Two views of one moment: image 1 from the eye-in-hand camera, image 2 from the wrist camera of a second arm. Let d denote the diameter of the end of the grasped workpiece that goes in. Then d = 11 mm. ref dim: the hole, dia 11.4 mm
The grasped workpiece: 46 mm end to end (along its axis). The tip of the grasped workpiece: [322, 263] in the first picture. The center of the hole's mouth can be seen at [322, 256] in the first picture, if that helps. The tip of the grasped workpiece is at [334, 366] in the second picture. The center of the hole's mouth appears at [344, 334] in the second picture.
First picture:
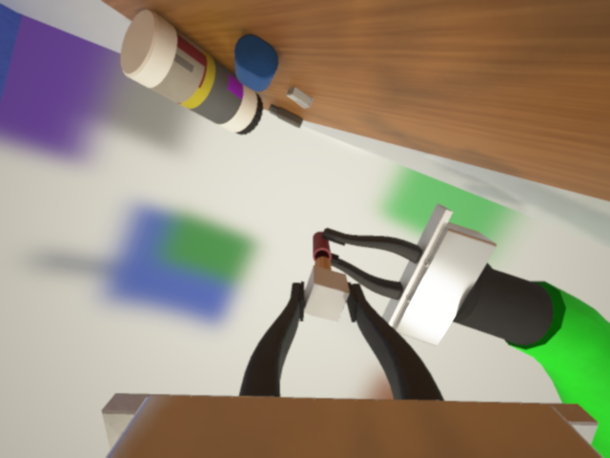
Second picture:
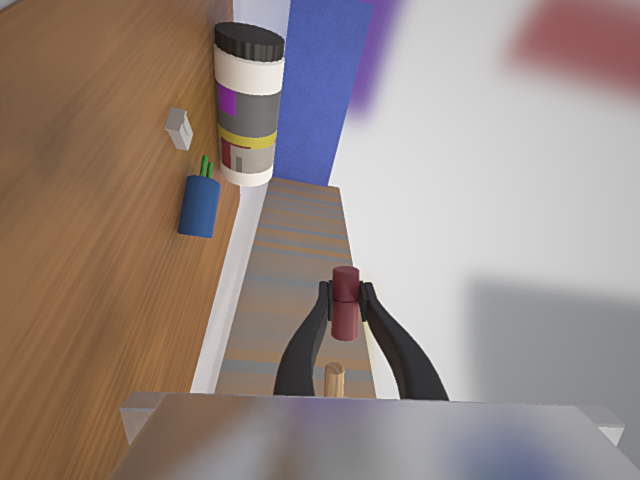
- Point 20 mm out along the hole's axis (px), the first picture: [323, 269]
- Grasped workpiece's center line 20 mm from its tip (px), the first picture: [323, 278]
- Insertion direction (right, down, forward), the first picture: [0.02, -0.35, 0.94]
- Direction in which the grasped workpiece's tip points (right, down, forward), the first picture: [0.02, -0.33, 0.94]
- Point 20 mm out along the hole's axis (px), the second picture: [343, 367]
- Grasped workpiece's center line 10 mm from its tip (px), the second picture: [334, 382]
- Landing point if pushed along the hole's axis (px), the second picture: [335, 332]
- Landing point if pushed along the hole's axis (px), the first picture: [321, 250]

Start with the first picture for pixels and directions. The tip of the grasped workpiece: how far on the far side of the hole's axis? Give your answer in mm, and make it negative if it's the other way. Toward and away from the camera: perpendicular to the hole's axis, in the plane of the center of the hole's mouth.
-5

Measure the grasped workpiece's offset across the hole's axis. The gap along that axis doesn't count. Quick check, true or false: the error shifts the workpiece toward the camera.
True

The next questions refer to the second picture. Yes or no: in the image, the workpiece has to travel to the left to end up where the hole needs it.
No

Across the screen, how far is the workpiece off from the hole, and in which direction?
5 mm to the left
